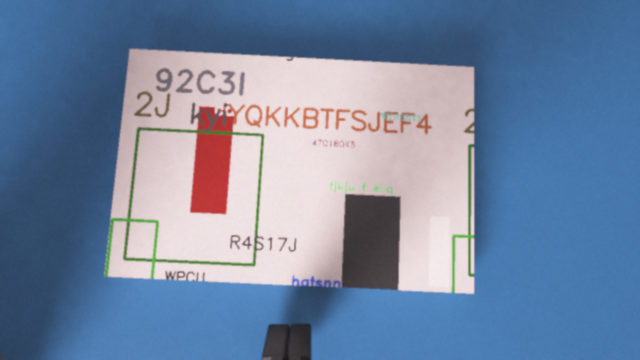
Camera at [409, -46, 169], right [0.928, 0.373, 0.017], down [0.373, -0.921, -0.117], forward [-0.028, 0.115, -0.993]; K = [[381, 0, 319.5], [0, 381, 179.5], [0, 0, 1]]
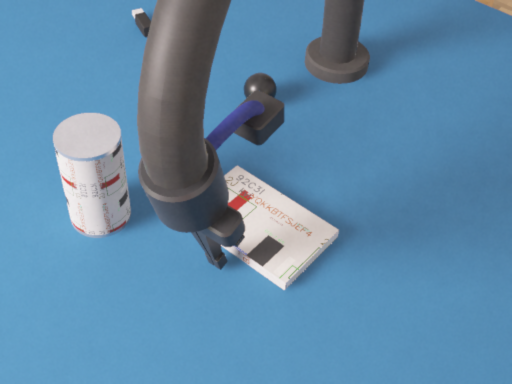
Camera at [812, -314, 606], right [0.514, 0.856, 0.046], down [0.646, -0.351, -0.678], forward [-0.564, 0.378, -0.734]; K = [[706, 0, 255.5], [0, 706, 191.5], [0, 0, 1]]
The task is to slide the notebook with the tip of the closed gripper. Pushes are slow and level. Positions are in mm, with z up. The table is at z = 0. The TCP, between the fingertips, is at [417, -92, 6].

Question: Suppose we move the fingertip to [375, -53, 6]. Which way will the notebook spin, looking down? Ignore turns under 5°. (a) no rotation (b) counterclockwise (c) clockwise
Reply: c

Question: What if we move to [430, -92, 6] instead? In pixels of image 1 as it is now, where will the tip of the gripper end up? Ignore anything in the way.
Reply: [317, 349]
